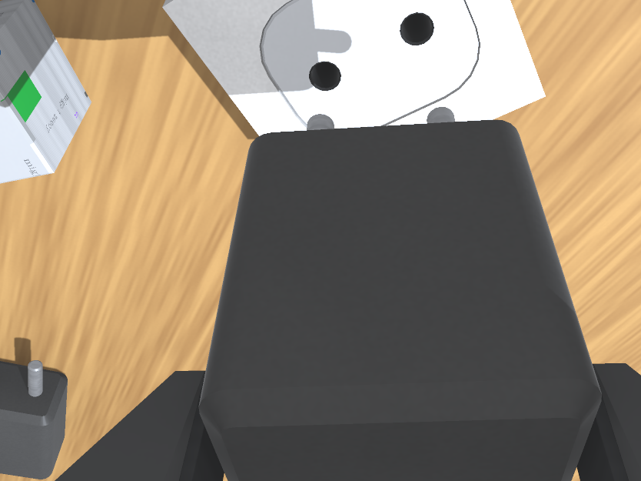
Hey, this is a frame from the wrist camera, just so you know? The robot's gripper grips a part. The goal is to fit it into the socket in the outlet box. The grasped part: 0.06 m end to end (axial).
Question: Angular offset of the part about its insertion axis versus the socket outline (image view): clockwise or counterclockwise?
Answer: clockwise

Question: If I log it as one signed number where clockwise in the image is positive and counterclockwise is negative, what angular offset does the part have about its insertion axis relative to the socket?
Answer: 25°

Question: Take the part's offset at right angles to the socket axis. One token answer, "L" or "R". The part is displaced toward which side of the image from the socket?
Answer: R

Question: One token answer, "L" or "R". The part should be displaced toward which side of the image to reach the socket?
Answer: L

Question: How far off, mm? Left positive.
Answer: -1.2 mm
